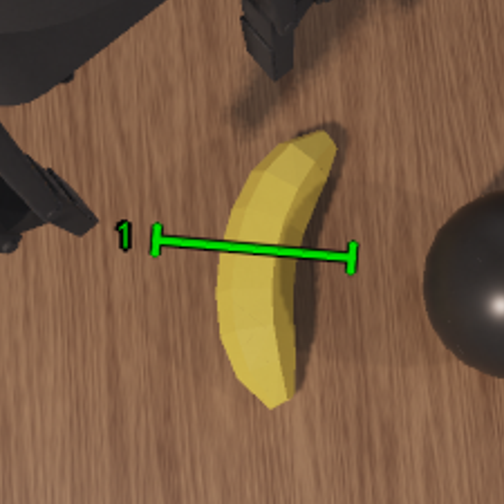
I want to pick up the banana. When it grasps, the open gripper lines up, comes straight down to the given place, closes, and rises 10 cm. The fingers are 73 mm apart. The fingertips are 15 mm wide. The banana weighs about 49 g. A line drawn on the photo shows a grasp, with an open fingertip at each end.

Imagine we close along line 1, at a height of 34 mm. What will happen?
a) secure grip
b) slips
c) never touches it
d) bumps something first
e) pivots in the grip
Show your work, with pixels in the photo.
Open fingertips: (156, 239) and (351, 257)
Way in: clear.
Between the pads: nothing. They close 7 mm short of it.
Answer: c
